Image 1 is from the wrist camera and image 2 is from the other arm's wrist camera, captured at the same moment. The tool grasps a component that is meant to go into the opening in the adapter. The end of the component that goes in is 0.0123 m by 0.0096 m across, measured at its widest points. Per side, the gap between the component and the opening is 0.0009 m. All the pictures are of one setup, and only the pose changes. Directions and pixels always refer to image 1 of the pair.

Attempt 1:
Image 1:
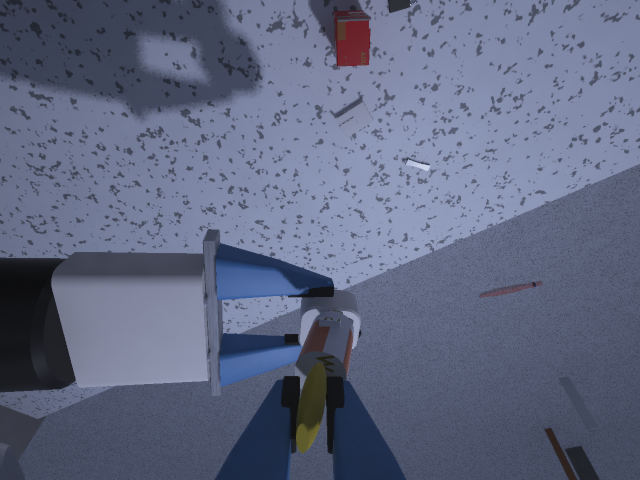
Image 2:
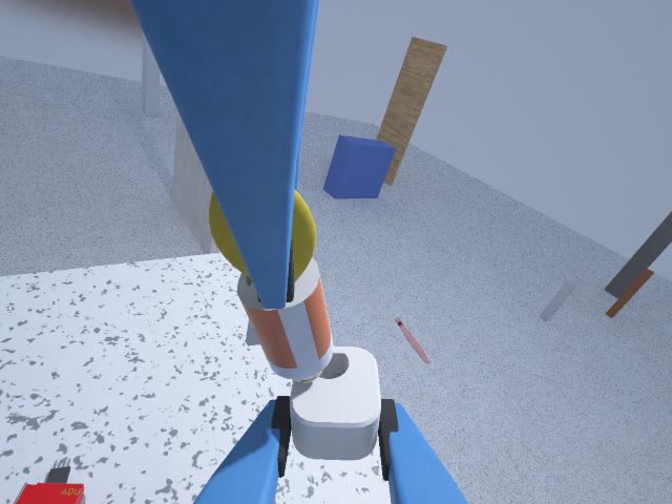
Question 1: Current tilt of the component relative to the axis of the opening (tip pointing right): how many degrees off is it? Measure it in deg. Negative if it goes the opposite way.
10.0
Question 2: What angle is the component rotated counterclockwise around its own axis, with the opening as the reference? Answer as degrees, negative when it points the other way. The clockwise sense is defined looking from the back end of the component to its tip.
3.7
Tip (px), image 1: x=336, y=320
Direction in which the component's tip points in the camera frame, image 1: [0.18, -0.26, 0.95]

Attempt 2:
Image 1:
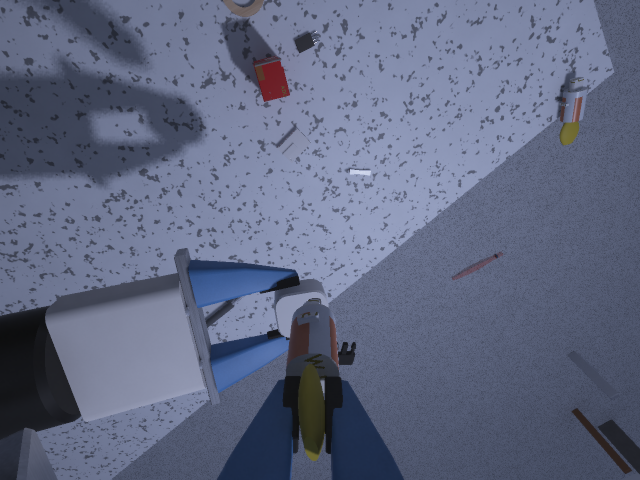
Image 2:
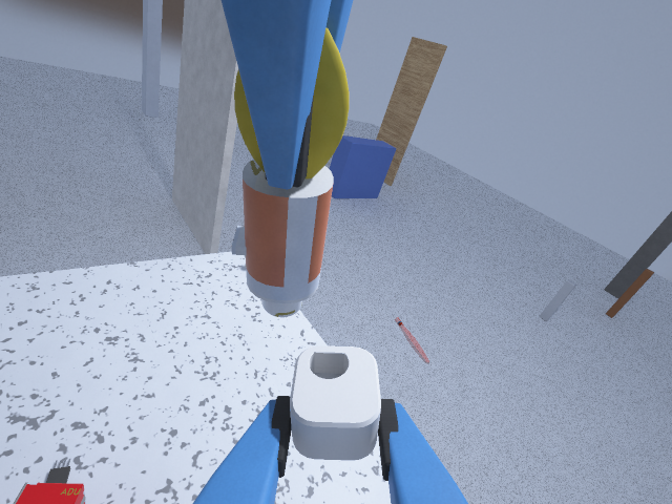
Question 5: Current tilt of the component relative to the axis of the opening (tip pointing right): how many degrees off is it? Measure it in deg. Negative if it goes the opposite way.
8.7
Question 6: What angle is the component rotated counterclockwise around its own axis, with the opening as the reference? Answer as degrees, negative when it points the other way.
4.8
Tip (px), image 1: x=314, y=308
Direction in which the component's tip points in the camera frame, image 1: [0.00, -0.39, 0.92]

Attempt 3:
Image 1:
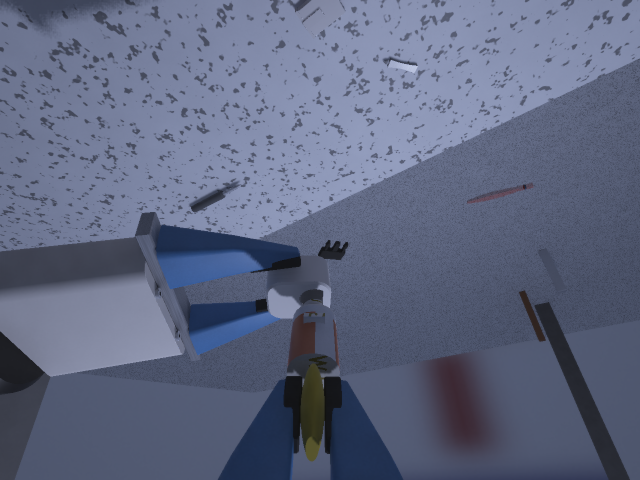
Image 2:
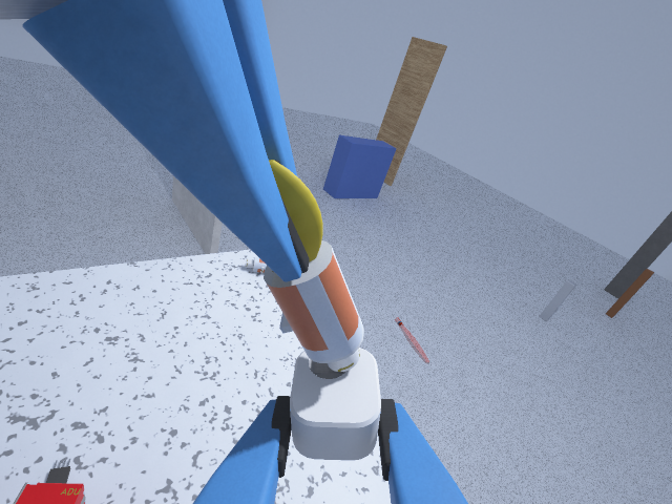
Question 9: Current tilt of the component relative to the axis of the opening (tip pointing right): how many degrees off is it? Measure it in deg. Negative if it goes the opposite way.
2.6
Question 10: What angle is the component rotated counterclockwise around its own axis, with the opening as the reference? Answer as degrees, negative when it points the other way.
0.0
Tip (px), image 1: x=314, y=308
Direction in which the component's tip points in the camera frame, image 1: [0.00, -0.39, 0.92]

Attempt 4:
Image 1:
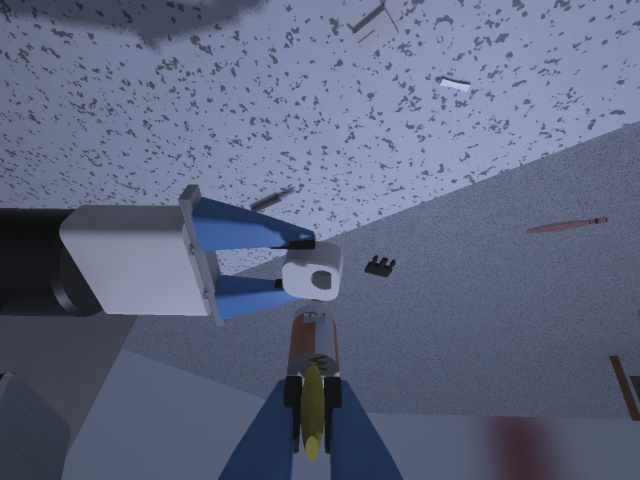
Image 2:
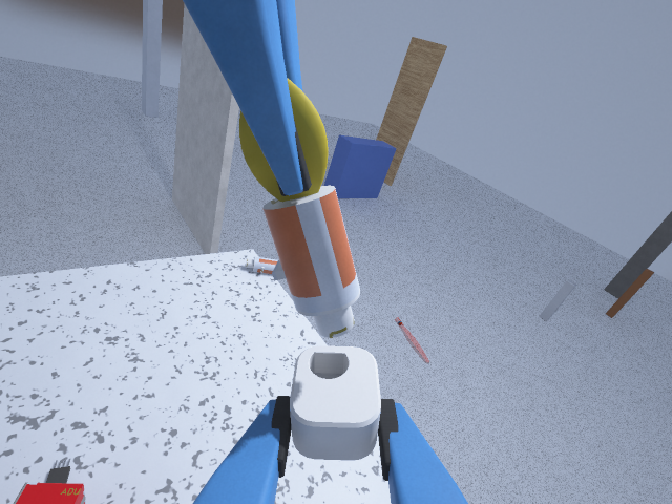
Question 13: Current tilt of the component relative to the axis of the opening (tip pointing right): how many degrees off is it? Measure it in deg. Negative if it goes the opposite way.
-7.1
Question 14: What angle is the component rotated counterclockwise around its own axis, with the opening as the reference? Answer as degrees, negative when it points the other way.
0.0
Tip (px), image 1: x=314, y=308
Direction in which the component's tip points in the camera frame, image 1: [0.00, -0.39, 0.92]

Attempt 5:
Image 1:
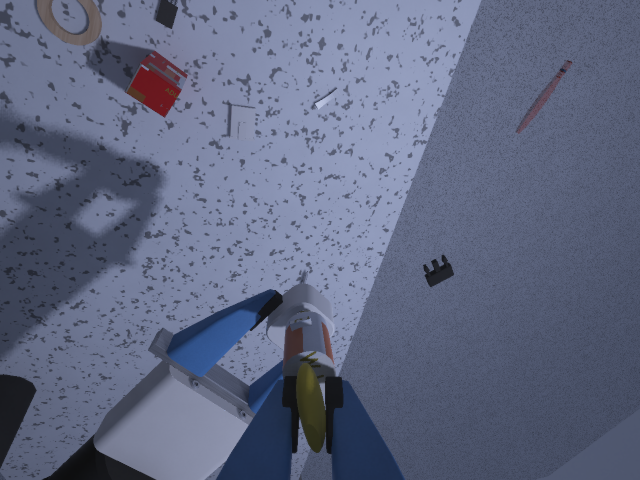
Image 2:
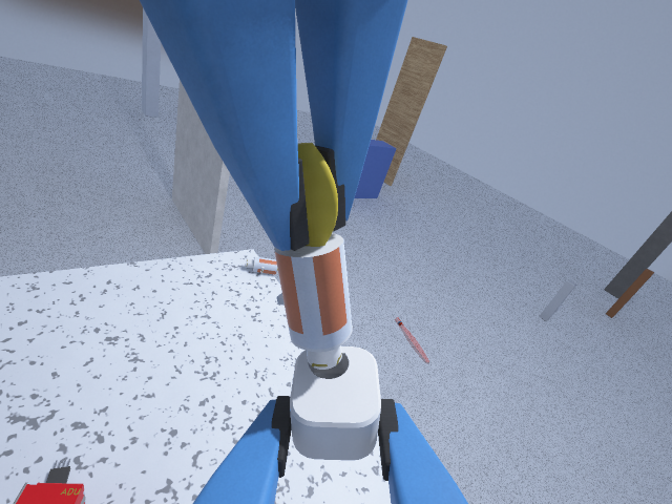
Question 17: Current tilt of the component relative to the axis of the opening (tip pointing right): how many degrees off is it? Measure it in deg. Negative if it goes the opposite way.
-1.4
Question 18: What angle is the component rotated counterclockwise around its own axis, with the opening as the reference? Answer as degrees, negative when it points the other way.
-27.6
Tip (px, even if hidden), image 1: x=306, y=320
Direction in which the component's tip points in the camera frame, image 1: [-0.07, -0.25, 0.97]

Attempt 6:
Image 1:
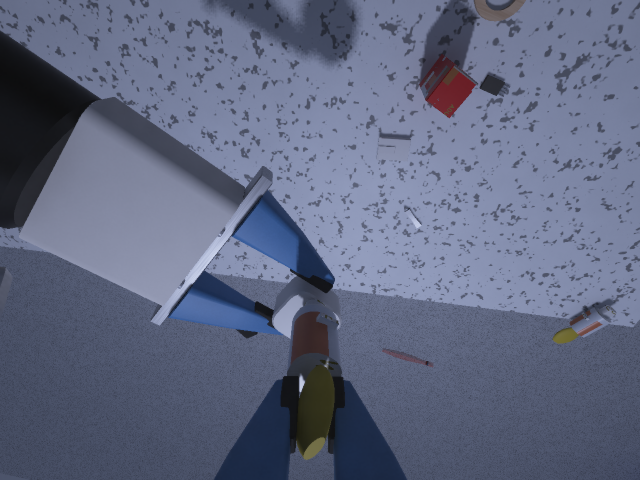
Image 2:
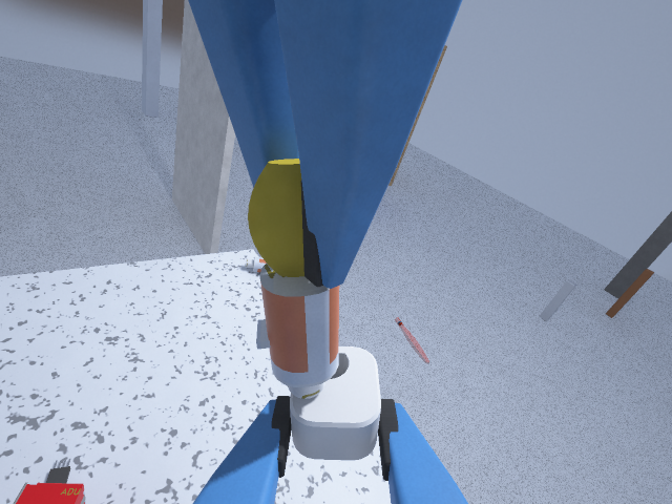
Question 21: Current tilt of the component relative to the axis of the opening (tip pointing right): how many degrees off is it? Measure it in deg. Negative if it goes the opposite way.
-0.6
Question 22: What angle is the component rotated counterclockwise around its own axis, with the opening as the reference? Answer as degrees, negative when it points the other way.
9.4
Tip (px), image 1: x=314, y=309
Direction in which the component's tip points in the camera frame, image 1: [-0.01, -0.38, 0.92]
